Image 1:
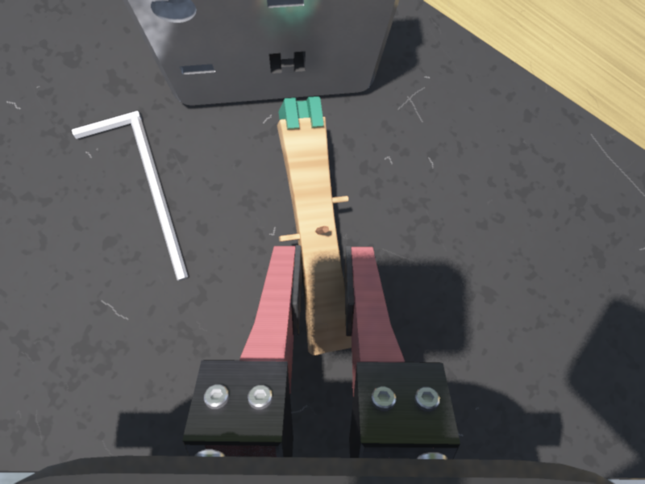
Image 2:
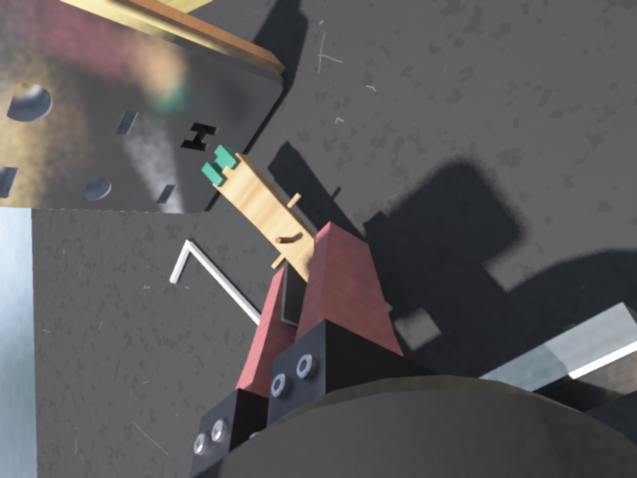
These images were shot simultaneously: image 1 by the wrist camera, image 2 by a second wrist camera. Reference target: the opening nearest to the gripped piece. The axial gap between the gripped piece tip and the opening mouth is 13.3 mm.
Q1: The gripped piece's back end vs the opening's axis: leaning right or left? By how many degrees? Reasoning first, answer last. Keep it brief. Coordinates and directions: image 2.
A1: Tip at (220, 159)
30 mm back along its center line: (279, 223)
If it were straight, that would be at (267, 226)
The difference has a component of 12.0 px right
At about 3.34 px/mm, that's 12.0 / 3.34 = 3.6 mm
Its back end leans asin(3.6 / 30) = 7° that way, so its tip points left
So: 7° right

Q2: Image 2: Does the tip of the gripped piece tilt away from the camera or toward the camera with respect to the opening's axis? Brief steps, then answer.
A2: Tip at (220, 159)
30 mm back along its center line: (279, 223)
If it were straight, that would be at (267, 226)
The difference has a component of 5.3 px away from the camera
At about 1.59 px/mm, that's 5.3 / 1.59 = 3.3 mm
Its back end leans asin(3.3 / 30) = 6° that way, so its tip points toward the camera
So: Toward

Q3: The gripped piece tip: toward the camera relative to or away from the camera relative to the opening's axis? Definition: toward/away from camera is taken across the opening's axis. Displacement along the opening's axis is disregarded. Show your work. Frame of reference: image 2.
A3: Image 2: tip at (220, 159), opening at (200, 137)
Image 1: tip at (298, 103), opening at (287, 62)
Let g be the gap along the axis, d the offset away from image 2's camera, and s the offset to the right in image 2
s ≈ 1.2 mm
In image 2 it looks 9.0 mm out along the axis: 0.75 g + 0.67 d = 9.0
In image 1 it looks 1.8 mm across the axis (right is positive): -0.6 d + 0.8 s = 1.8
Solving: g = 13.3 mm, d = -1.4 mm
So: Toward

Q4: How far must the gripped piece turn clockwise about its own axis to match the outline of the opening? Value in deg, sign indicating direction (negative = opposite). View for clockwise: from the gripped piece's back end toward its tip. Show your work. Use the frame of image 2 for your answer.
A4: Across its tip, its midline runs from (211, 171) to (228, 147)
Matched to the opening, that would run from (213, 171) to (227, 147)
So it's rolled about 10° clockwise
So: -10

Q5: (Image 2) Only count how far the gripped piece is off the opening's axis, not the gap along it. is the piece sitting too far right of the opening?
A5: yes

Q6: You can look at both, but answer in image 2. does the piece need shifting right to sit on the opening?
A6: no

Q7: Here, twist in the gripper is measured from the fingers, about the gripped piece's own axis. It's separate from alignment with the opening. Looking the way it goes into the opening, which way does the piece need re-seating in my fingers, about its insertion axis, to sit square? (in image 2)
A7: Counterclockwise

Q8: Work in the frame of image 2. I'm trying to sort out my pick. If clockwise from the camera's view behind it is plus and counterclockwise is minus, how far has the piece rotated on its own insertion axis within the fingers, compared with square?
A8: 15°
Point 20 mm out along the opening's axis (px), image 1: (294, 126)
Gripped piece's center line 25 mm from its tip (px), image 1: (310, 188)
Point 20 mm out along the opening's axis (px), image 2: (228, 177)
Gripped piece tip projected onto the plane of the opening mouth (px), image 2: (201, 133)
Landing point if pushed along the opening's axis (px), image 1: (293, 61)
